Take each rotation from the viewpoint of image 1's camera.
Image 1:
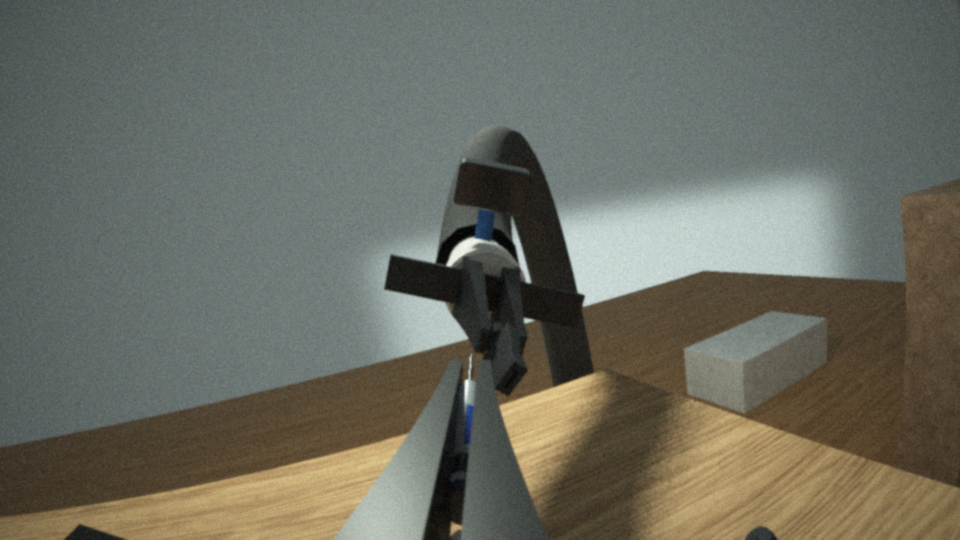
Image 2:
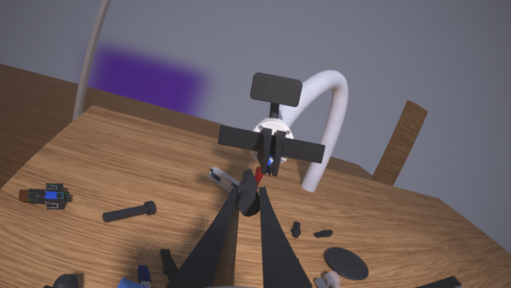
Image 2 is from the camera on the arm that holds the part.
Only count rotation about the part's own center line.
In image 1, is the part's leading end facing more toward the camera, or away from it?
Toward
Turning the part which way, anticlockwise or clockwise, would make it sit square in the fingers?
Anticlockwise
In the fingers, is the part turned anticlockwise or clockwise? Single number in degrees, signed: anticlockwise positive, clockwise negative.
-21.8
